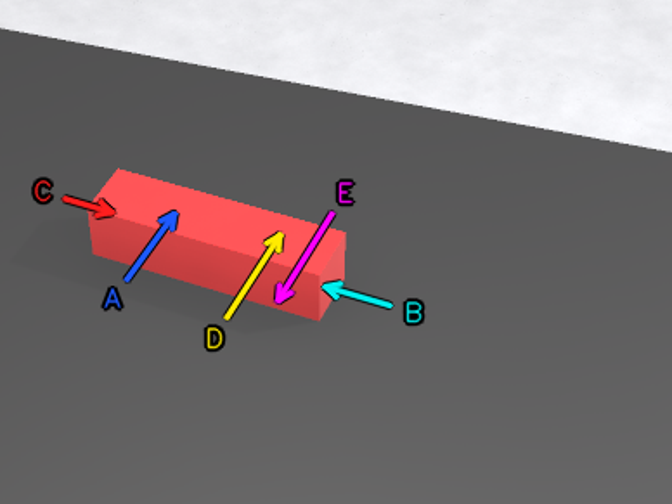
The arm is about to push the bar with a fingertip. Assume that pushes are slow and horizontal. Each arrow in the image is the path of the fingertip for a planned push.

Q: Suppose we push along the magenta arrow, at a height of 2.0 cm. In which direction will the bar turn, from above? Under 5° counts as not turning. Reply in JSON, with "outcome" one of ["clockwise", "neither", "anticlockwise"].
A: {"outcome": "clockwise"}
